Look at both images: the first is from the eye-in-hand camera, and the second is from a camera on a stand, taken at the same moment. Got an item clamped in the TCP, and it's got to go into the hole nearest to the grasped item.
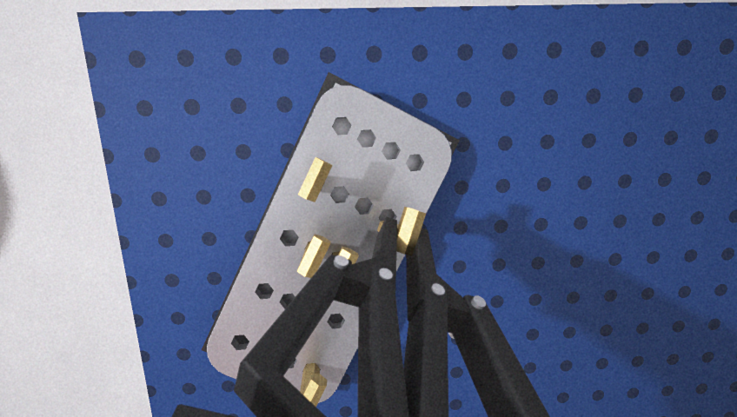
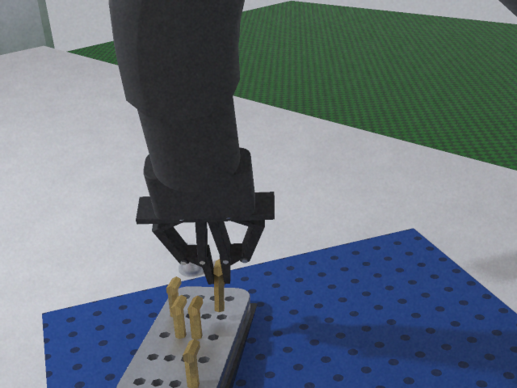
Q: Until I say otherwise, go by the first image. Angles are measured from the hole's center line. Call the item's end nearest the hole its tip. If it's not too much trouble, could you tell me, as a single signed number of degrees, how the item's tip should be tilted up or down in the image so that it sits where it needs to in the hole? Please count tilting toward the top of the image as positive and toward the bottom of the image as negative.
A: +4°

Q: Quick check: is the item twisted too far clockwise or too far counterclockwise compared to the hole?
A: counterclockwise

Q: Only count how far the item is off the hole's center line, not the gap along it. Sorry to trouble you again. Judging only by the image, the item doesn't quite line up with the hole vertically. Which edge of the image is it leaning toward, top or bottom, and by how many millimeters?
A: Bottom, 3.7 mm

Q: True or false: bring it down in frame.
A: False

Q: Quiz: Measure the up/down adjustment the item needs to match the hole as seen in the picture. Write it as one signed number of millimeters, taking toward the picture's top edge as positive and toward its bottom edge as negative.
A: +3.7 mm

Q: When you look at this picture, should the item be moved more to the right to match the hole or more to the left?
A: right

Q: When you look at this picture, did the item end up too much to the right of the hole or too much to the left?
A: left

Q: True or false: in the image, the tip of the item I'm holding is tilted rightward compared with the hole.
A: False

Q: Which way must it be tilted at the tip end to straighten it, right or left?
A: right

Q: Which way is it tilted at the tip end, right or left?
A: left
